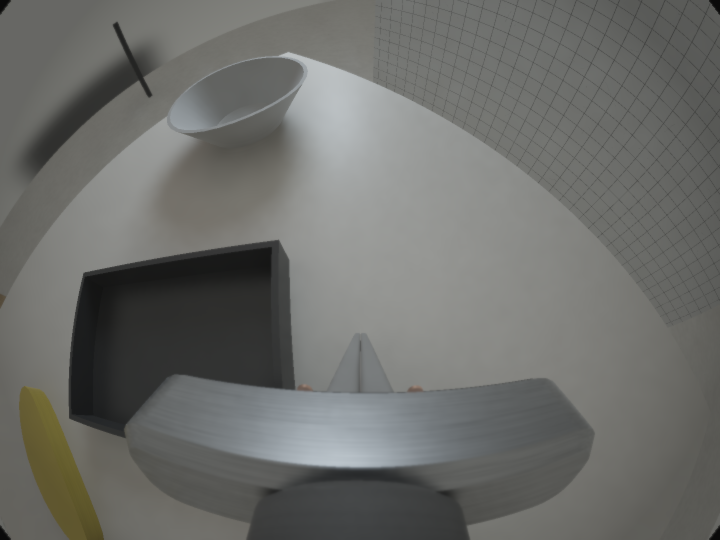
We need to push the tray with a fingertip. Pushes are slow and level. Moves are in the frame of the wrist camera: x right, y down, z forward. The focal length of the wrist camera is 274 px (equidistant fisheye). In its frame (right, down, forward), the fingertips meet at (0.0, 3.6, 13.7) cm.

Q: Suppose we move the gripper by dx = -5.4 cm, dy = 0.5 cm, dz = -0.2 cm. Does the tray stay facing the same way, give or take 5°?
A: Yes
